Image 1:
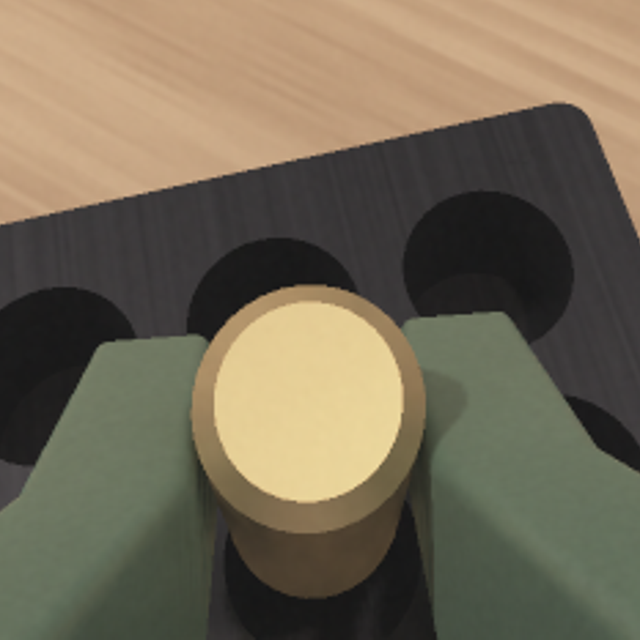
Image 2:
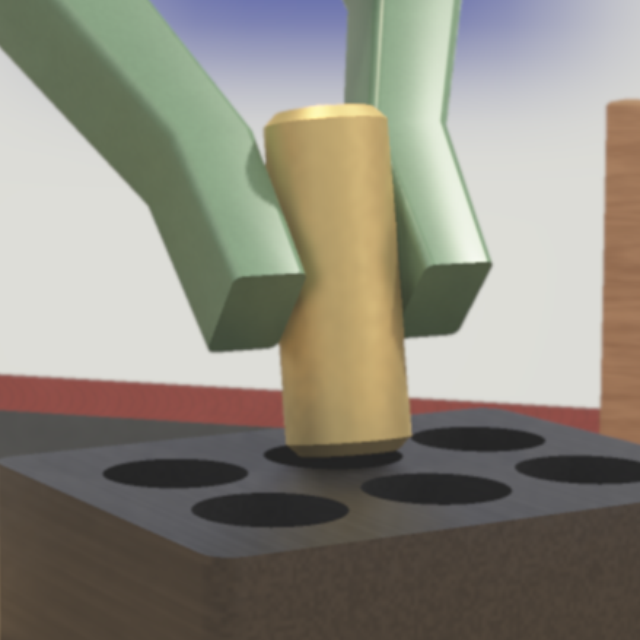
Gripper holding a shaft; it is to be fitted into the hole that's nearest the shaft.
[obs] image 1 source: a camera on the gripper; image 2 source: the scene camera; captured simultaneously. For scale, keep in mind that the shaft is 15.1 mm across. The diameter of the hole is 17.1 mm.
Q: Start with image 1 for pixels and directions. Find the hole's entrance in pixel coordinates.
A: [322, 554]
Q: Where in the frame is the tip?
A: [314, 502]
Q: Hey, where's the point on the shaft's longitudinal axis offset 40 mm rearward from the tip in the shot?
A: [308, 401]
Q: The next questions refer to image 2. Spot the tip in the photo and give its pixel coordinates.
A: [349, 452]
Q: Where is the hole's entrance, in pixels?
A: [333, 455]
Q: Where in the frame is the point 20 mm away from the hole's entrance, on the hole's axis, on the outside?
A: [334, 291]
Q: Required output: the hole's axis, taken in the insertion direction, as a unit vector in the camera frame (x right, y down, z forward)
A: [0.00, 0.99, 0.10]
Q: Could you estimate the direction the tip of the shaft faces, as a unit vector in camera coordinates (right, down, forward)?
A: [0.07, 1.00, -0.04]
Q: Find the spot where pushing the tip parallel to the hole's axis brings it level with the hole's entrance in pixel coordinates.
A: [349, 461]
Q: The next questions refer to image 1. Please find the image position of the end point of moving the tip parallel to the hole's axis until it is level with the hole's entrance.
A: [314, 506]
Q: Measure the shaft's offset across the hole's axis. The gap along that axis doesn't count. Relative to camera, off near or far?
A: Far
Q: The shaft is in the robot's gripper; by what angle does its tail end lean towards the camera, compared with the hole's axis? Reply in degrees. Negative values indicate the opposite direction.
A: +9
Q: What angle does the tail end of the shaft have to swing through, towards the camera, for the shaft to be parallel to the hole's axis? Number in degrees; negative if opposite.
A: -9
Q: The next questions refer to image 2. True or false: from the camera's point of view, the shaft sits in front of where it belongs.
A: True
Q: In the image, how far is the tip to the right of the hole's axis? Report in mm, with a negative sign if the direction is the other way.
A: +2.0
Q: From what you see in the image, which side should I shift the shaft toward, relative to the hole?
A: The left
